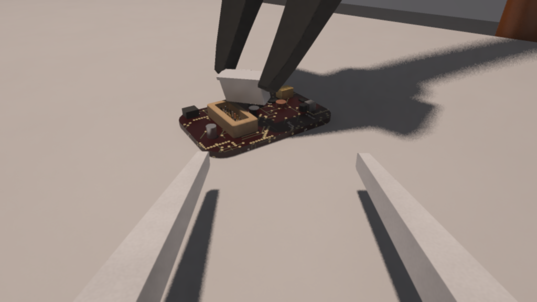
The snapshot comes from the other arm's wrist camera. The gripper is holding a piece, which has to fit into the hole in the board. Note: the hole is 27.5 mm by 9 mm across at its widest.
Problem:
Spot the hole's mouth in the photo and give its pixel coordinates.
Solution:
[231, 110]
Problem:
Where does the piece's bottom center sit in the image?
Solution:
[248, 99]
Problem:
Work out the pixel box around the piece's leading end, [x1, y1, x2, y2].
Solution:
[225, 93, 271, 105]
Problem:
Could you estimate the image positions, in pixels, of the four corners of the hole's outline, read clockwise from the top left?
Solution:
[214, 104], [227, 101], [249, 117], [235, 121]
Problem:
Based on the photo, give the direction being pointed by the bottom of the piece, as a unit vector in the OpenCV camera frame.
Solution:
[0.20, 0.72, 0.66]
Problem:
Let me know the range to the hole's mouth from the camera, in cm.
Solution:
19.2 cm
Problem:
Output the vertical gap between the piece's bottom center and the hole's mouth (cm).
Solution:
0.44 cm
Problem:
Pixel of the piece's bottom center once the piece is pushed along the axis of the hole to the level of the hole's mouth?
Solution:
[248, 106]
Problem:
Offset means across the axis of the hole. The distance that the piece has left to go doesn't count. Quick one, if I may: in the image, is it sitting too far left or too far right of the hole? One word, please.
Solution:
right
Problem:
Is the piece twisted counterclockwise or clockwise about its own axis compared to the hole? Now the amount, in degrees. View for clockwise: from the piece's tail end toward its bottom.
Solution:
Counterclockwise, 30°
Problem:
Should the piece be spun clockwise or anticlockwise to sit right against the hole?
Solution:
clockwise
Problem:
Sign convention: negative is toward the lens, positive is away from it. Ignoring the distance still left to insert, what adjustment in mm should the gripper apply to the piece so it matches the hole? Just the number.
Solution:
-5.9
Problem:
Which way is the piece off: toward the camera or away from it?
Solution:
Away from the camera, 5.9 mm.
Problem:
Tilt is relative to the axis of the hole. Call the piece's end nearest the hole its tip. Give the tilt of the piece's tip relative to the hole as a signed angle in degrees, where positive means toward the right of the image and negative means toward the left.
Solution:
+12°
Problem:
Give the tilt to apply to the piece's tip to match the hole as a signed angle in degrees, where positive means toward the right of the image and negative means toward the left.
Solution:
-12°
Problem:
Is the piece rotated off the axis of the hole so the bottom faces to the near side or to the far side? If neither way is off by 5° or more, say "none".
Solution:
Far side
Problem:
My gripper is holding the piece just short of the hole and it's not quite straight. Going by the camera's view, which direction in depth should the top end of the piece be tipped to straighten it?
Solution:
Away from the camera
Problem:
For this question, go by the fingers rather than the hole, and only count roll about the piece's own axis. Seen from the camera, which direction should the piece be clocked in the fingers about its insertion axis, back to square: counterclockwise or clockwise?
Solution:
clockwise
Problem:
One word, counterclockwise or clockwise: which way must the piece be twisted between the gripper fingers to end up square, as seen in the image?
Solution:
clockwise
